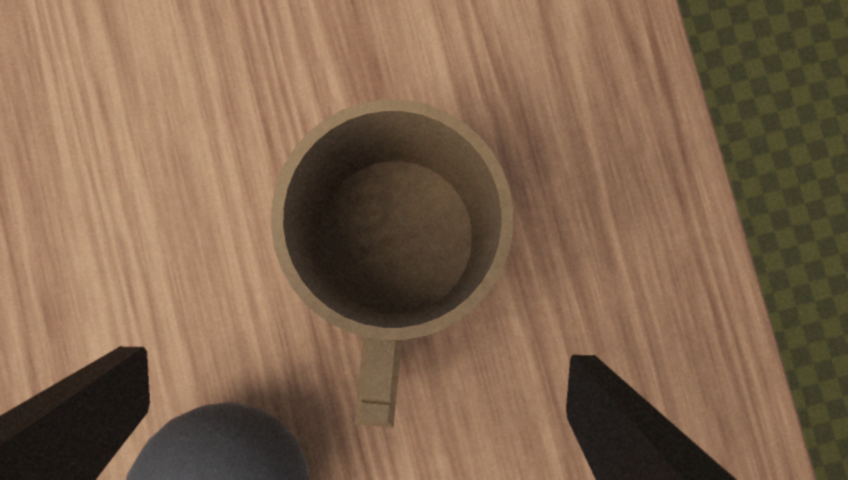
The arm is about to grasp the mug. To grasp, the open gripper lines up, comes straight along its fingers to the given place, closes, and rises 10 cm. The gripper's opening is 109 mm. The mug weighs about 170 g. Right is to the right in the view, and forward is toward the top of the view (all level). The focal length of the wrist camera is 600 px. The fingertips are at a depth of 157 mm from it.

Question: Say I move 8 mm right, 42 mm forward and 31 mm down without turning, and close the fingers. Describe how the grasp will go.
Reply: It's held firmly, and lifts cleanly.
